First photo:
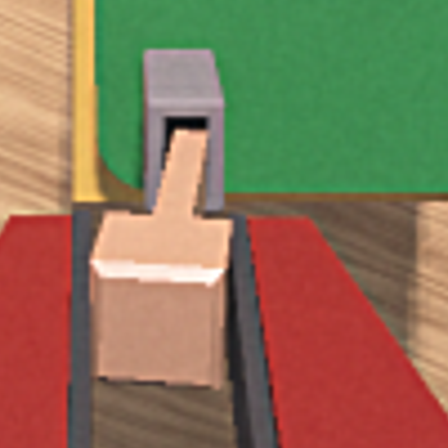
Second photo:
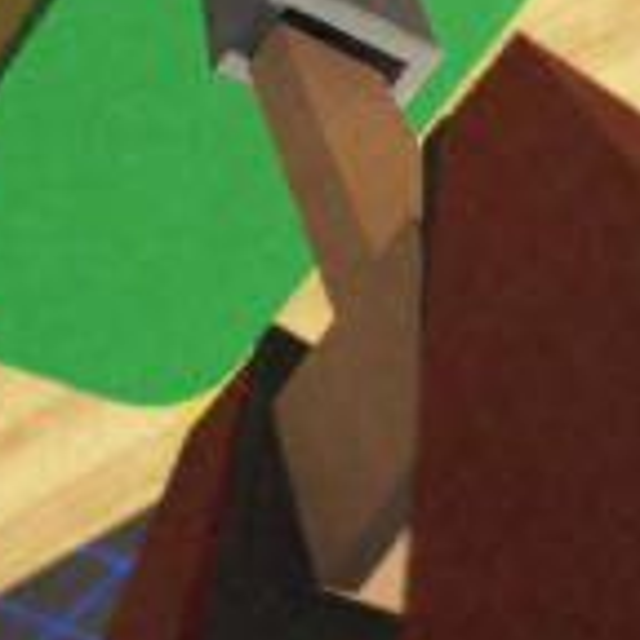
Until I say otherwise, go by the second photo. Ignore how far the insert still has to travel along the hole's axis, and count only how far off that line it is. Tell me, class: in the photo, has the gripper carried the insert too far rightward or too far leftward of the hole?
It has carried it too far leftward.
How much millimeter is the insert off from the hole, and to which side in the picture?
0.9 mm to the left
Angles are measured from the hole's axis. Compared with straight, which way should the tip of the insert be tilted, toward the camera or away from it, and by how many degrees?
Toward the camera, 5°
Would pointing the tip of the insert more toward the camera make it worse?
No
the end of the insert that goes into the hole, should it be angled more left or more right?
right
